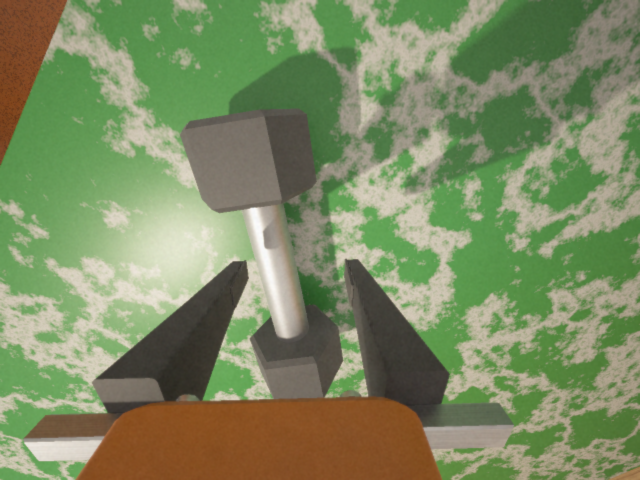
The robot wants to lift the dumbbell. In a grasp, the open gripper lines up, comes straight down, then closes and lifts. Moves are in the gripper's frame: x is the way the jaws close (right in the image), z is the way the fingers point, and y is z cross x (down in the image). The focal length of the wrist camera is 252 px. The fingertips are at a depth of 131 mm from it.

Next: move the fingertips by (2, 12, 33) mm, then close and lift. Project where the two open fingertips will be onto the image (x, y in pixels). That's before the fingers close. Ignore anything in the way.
(265, 259) and (341, 258)

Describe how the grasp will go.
A finger hits the dumbbell on the way in.

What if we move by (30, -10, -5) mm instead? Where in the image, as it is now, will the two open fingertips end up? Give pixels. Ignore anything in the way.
(304, 256) and (406, 254)

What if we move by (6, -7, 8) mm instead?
(260, 249) and (353, 248)
